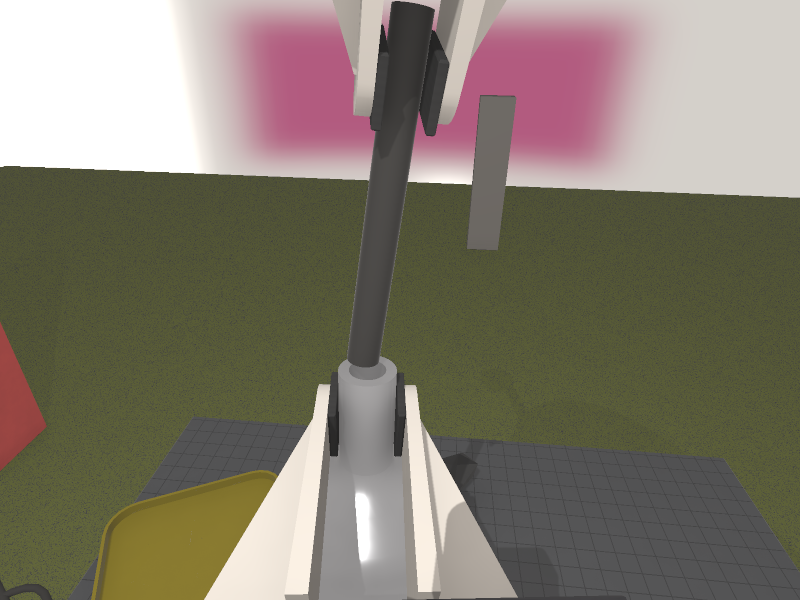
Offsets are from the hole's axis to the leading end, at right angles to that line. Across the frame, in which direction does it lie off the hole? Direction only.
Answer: left
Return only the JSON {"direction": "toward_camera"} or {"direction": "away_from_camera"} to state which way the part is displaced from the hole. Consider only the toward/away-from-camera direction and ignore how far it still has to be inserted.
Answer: {"direction": "away_from_camera"}
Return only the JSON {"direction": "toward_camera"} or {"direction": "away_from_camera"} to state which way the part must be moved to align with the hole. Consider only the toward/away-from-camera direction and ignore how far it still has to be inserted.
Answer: {"direction": "toward_camera"}
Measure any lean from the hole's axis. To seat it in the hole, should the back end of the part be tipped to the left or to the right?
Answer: left
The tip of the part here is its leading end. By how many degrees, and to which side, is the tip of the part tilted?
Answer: 7° to the left
